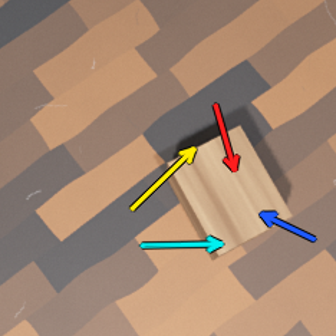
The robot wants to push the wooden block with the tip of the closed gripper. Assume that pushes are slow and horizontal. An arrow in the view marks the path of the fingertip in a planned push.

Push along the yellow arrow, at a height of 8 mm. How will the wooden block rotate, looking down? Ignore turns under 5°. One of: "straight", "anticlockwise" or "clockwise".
clockwise
